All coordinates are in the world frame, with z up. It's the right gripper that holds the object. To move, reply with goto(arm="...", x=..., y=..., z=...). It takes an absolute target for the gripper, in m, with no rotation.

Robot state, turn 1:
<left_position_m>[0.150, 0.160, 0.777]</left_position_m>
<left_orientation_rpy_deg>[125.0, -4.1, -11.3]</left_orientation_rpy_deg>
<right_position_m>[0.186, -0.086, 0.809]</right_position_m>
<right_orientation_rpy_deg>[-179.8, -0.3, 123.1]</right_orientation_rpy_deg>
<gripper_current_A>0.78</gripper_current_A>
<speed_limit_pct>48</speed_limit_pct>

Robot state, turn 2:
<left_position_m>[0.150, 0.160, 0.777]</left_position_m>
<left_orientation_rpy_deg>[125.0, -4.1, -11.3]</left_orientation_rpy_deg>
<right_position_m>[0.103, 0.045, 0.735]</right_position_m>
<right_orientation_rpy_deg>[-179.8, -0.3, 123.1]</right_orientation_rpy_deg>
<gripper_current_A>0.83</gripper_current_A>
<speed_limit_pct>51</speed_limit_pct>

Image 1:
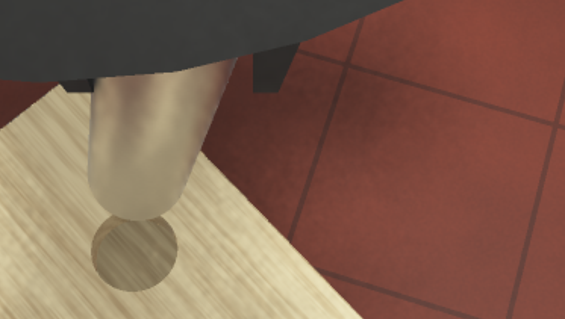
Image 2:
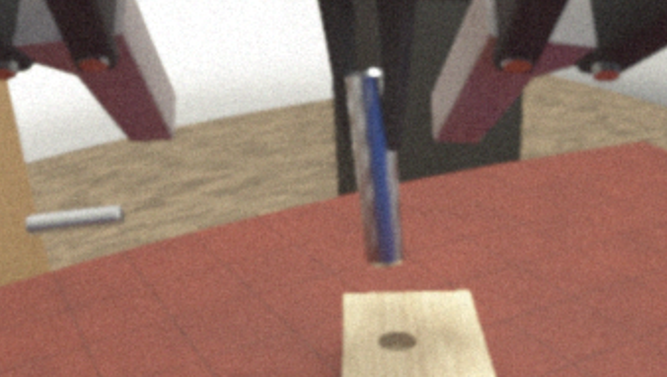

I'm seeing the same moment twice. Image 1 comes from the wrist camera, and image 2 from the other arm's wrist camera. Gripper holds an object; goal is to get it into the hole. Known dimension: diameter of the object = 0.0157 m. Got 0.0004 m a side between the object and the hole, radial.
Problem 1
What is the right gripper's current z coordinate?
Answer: 0.735

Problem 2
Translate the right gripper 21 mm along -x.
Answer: goto(arm="right", x=0.082, y=0.045, z=0.735)
